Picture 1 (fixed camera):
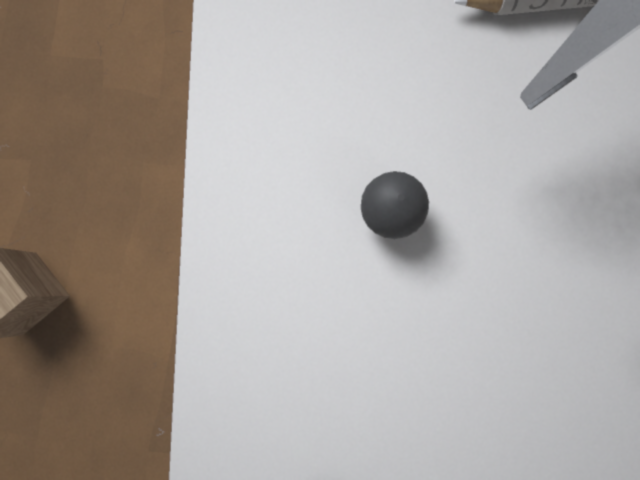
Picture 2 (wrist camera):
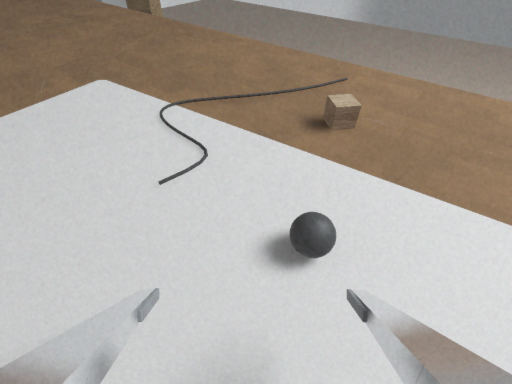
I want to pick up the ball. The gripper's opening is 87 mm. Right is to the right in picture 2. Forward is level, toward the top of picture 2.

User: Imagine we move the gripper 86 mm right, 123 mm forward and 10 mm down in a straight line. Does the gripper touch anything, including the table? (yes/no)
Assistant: no
